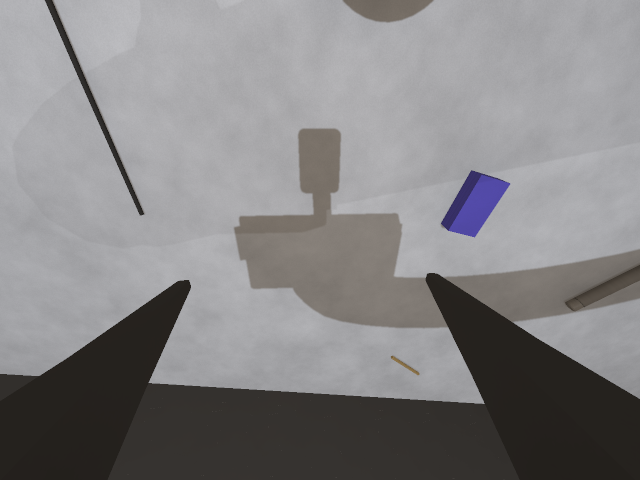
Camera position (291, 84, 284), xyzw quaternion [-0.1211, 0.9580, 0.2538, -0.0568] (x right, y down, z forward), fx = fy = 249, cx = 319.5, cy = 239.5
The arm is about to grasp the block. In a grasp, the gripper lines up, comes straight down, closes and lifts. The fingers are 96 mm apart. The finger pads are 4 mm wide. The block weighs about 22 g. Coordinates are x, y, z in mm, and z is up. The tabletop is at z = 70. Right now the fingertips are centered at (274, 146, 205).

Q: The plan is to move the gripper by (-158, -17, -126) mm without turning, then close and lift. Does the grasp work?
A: Yes.

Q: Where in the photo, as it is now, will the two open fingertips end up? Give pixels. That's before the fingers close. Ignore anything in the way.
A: (428, 208) and (529, 207)

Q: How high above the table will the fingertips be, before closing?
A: 8 mm

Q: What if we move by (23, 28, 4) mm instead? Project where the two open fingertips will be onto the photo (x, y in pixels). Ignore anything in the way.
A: (129, 330) and (354, 322)

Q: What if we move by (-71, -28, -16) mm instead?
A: (370, 240) and (574, 235)
